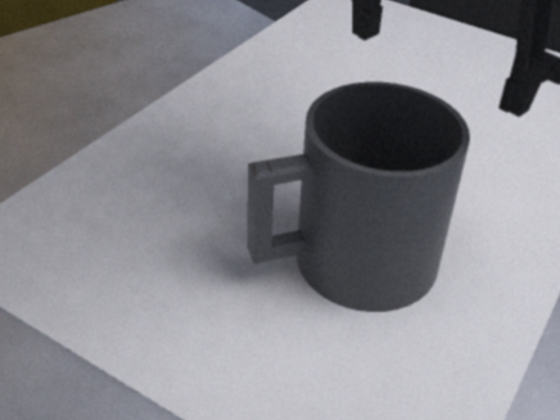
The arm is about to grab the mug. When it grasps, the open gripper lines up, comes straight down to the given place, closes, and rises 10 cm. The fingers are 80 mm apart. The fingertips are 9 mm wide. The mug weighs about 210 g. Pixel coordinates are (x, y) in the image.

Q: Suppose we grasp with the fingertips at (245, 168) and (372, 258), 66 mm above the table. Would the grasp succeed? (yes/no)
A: yes
